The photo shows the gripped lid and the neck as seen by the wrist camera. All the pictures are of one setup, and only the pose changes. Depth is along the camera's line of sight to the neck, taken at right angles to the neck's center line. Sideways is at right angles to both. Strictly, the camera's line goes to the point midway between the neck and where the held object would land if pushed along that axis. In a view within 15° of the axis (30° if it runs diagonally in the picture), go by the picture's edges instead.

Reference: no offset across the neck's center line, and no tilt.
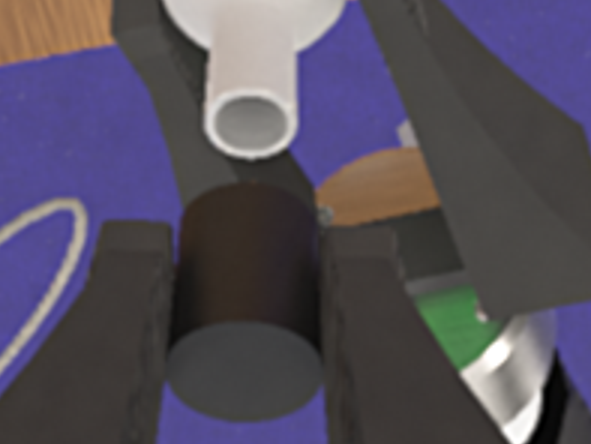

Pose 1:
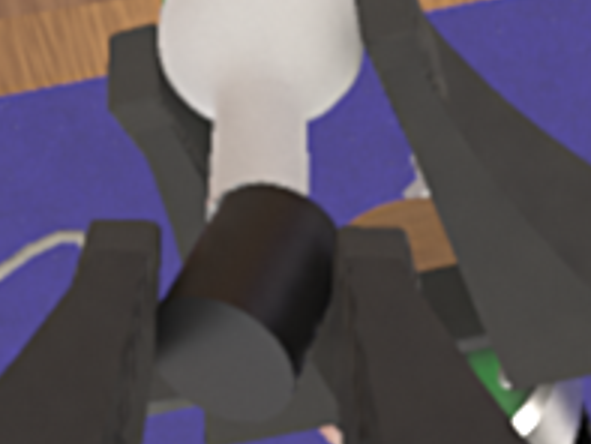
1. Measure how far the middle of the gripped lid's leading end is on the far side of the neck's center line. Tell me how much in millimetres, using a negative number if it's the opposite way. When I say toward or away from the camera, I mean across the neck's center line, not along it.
-0.2
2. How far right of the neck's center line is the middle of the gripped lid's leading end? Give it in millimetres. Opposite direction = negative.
2.8

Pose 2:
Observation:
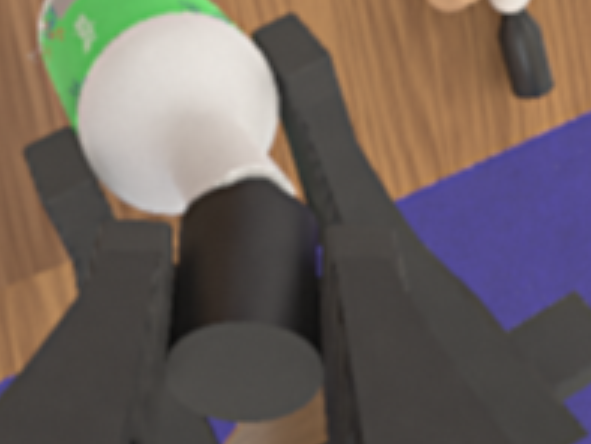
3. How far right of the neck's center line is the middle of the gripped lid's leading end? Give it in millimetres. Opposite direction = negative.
-1.4
